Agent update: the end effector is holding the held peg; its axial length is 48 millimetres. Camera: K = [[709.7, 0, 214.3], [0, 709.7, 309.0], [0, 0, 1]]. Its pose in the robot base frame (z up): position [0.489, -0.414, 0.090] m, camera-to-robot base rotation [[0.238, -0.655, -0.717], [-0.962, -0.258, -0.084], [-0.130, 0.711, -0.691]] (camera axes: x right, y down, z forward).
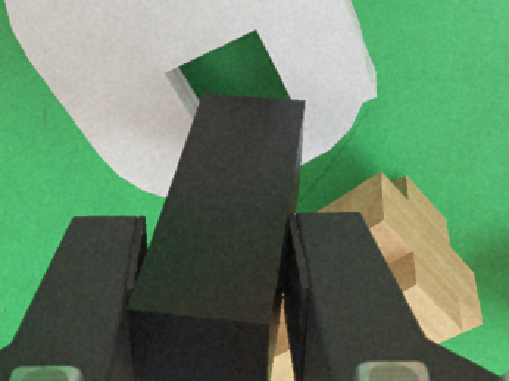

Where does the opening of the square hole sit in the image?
(233, 96)
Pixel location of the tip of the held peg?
(253, 141)
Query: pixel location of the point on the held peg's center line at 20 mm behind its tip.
(235, 216)
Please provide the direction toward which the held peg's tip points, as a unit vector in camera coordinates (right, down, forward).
[0.17, -0.72, 0.67]
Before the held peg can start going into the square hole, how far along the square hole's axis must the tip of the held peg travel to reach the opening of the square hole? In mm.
8.4 mm
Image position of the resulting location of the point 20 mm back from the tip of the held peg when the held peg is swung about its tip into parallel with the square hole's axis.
(240, 215)
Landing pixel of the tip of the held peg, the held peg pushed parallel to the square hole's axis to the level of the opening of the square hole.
(257, 115)
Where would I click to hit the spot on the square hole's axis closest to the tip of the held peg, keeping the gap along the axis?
(227, 121)
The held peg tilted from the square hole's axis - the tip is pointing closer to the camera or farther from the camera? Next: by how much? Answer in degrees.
1° closer
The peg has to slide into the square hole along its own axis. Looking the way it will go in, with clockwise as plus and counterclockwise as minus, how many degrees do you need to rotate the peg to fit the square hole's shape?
-28°
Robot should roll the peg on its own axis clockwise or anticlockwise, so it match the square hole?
anticlockwise
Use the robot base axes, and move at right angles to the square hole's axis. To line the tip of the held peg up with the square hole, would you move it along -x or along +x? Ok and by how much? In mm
2.3 mm +x
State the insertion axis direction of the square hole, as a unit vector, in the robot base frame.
[0.00, 0.00, -1.00]
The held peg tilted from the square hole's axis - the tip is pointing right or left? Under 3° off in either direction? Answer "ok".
ok
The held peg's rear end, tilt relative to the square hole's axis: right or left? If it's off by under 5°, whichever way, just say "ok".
ok
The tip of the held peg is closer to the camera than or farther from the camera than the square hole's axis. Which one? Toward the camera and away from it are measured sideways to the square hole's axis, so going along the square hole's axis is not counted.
Farther
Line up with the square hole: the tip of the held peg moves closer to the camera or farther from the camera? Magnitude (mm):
2.8 mm closer
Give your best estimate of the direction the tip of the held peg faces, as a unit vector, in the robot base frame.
[0.03, -0.03, -1.00]
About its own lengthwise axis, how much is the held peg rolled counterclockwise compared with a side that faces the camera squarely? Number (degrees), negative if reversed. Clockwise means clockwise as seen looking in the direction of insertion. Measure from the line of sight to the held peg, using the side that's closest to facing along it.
11
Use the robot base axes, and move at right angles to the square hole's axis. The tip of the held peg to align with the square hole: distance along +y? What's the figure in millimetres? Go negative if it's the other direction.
5.0
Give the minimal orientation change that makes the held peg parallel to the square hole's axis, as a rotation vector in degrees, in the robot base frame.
[2, 2, 0]
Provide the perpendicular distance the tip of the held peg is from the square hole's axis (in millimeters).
5.5
